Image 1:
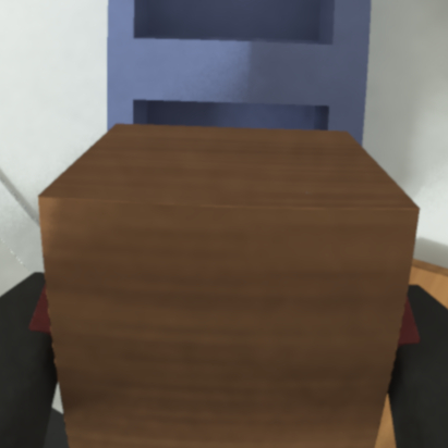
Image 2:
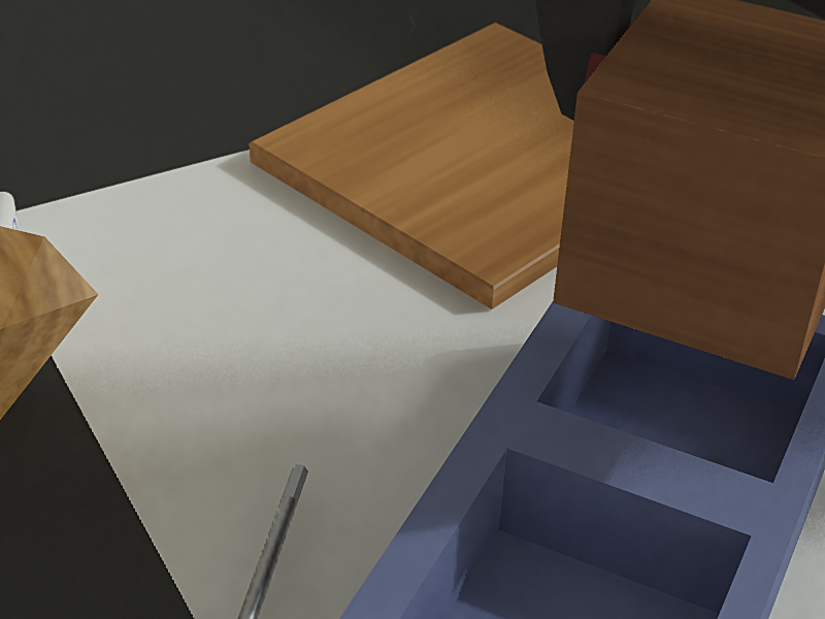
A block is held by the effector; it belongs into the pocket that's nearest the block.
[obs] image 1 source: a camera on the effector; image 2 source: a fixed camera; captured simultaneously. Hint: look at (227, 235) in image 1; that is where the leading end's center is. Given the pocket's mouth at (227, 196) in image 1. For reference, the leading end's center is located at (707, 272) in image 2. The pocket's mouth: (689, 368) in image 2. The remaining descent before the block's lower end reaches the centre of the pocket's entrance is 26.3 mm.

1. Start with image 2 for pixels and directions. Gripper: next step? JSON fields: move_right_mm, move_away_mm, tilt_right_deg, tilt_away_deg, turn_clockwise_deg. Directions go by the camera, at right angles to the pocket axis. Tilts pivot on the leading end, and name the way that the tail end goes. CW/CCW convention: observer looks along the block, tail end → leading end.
{"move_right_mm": 0.3, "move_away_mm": -0.3, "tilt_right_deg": 0, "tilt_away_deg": 0, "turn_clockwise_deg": 0}
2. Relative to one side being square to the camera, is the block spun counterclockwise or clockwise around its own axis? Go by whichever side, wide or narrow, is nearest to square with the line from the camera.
Clockwise
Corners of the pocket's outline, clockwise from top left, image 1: (132, 99), (329, 105), (314, 282), (135, 276)
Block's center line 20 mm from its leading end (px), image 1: (226, 275)
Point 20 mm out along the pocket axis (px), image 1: (226, 224)
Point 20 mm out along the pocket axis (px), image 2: (703, 297)
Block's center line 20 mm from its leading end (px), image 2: (723, 193)
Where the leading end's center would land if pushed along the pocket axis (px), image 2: (688, 367)
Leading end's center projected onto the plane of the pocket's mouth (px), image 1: (229, 197)
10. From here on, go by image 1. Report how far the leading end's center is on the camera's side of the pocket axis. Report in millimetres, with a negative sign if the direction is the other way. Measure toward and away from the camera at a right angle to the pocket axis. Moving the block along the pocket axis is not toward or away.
-0.2
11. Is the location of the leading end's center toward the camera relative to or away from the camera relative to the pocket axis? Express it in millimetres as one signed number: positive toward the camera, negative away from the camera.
-0.2
